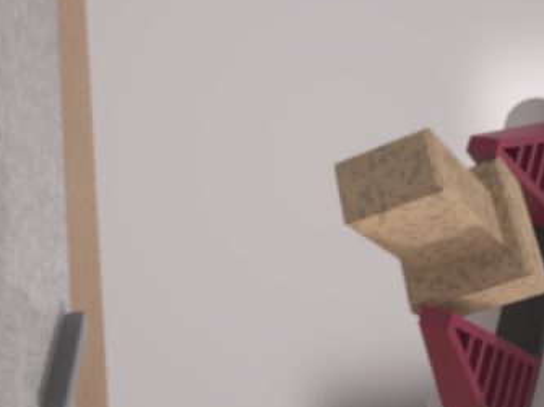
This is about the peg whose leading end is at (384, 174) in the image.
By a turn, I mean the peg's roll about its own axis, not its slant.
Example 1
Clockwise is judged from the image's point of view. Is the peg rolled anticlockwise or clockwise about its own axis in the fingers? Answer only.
anticlockwise

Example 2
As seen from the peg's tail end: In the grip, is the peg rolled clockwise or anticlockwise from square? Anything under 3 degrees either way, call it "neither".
clockwise
